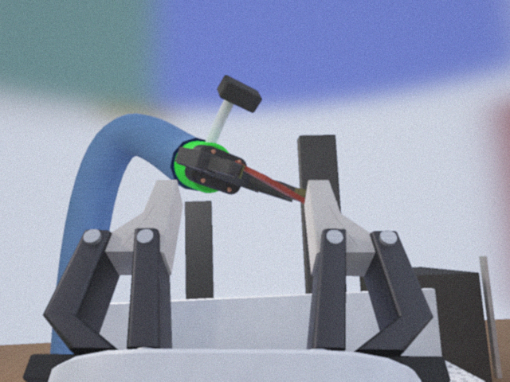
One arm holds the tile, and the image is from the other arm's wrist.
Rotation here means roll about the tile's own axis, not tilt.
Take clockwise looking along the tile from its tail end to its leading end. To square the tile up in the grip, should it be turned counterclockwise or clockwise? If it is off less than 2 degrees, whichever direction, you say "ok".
Clockwise
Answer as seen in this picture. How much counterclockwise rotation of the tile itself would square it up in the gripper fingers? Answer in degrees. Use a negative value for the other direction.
8
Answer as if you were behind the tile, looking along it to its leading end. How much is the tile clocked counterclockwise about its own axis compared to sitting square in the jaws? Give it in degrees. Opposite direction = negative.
8
